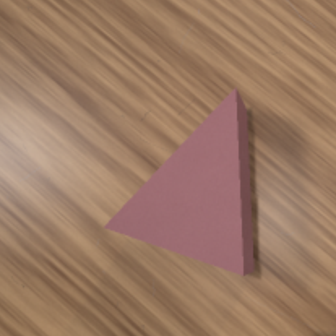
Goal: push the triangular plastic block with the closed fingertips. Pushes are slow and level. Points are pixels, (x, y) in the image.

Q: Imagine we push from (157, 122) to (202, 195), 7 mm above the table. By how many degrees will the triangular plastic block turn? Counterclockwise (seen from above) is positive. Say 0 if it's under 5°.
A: 0
